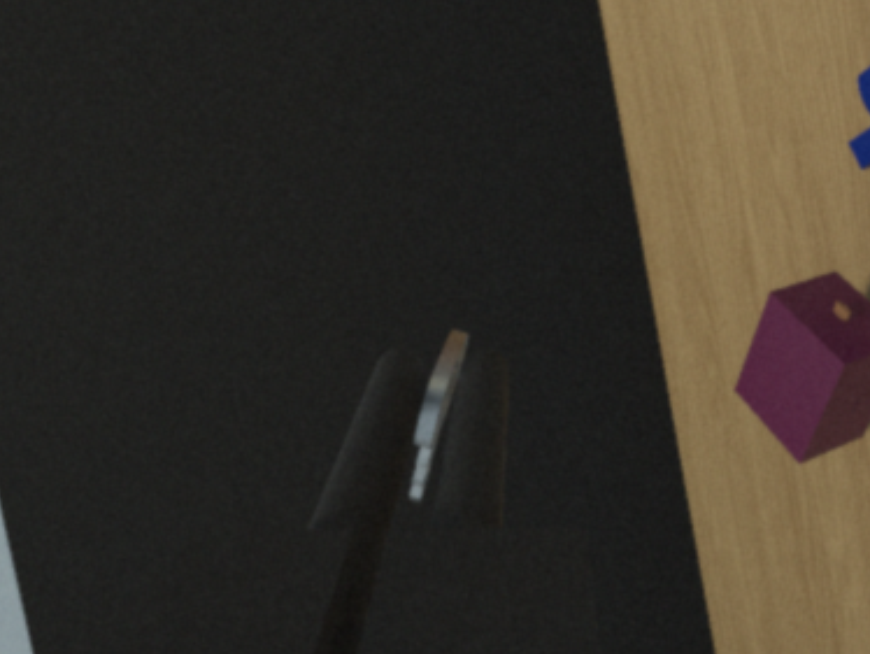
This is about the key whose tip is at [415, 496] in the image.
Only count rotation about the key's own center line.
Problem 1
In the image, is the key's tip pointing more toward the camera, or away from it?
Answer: away

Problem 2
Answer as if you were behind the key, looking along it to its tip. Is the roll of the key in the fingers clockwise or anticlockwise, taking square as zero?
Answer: clockwise
